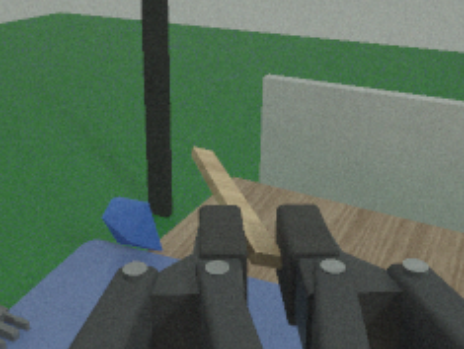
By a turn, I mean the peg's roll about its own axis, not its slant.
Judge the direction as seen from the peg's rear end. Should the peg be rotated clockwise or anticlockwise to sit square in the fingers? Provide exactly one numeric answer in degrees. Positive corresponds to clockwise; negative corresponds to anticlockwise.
-17

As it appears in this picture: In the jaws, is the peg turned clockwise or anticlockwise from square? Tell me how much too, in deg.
clockwise, 17°
